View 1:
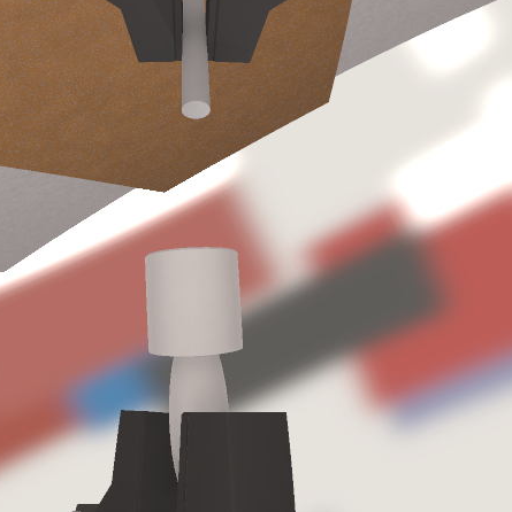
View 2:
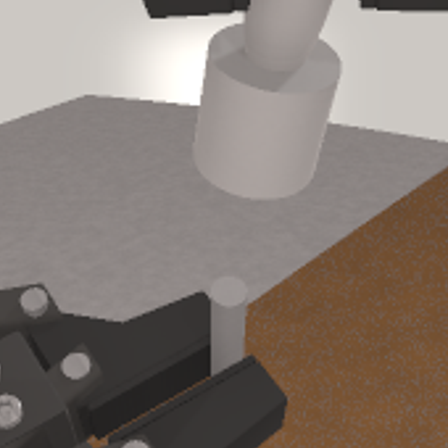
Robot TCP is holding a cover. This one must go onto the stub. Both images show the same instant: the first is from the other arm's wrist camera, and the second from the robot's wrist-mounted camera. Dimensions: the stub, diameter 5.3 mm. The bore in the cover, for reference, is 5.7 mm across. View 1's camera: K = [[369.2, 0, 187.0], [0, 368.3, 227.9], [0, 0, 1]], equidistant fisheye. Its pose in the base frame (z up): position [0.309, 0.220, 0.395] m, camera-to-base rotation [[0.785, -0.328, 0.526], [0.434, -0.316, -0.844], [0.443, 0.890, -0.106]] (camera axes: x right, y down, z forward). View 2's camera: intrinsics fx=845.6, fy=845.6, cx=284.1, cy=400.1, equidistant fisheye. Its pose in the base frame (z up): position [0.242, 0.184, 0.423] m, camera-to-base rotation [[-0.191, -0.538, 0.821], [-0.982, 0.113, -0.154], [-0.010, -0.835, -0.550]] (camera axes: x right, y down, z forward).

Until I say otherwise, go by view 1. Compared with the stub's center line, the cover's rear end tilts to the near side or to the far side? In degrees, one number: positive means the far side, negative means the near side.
9

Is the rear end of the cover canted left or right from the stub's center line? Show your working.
Leading end at (191, 254)
20 mm back along its center line: (197, 380)
If it were straight, that would be at (191, 382)
The difference has a component of 5.5 px right
At about 6.61 px/mm, that's 5.5 / 6.61 = 0.8 mm
Its rear end leans asin(0.8 / 20) = 2° that way, so its leading end points left
=> right

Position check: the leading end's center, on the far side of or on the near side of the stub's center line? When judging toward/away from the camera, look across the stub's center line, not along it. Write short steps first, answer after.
View 1: leading end at (191, 254), stub at (195, 110)
View 2: leading end at (253, 160), stub at (228, 291)
Let g be the gap along the axis, d the offset away from view 1's camera, and s the offset to the right in view 1
s ≈ -1.1 mm
In view 1 it looks 22.3 mm out along the axis: 0.77 g + 0.64 d + 0.01 s = 22.3
In view 2 it looks 2.3 mm across the axis (right is positive): 0.8 d - 0.59 s = 2.3
Solving: g = 27.3 mm, d = 2.1 mm
=> far side
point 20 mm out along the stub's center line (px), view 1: (197, 207)
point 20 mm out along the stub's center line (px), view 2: (232, 200)
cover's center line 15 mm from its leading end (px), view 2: (275, 55)
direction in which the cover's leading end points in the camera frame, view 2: [-0.18, 0.56, 0.81]
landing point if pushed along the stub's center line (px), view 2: (245, 289)
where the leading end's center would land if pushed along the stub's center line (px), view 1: (190, 117)

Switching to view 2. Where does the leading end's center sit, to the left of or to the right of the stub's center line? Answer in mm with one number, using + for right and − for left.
2.3

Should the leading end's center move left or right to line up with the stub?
left
